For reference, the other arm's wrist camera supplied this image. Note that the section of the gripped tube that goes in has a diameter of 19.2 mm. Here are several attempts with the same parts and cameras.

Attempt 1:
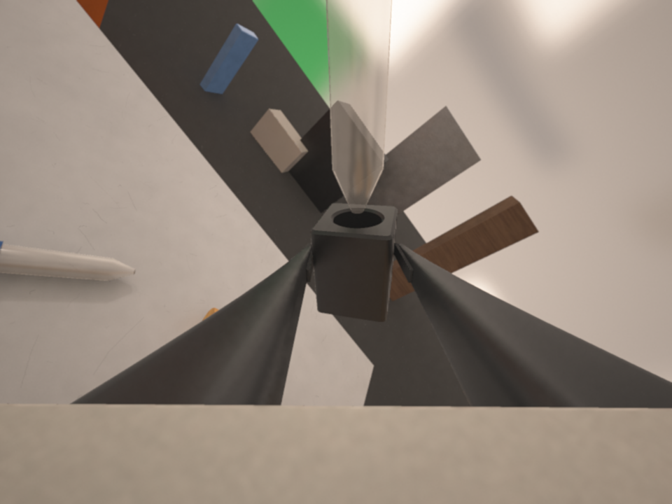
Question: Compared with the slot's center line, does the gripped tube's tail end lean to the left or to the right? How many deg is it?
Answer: 0°
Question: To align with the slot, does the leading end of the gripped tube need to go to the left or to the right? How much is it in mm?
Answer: 0.0 mm

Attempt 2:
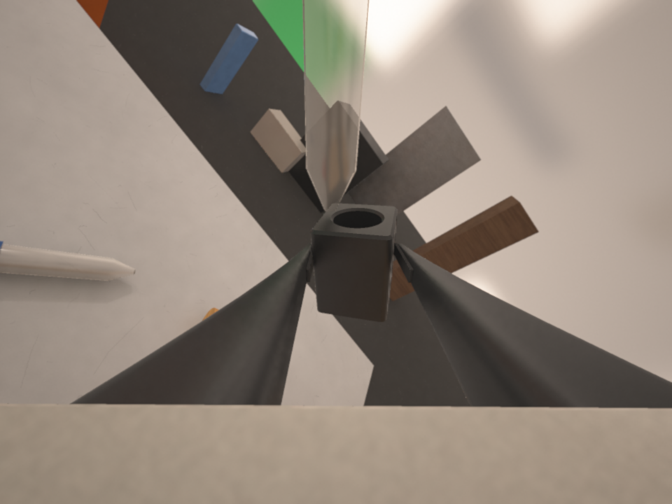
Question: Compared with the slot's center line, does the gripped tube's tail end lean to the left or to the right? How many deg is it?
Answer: Right, 4°
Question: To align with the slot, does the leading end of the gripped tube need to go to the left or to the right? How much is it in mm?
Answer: Right, 11.4 mm
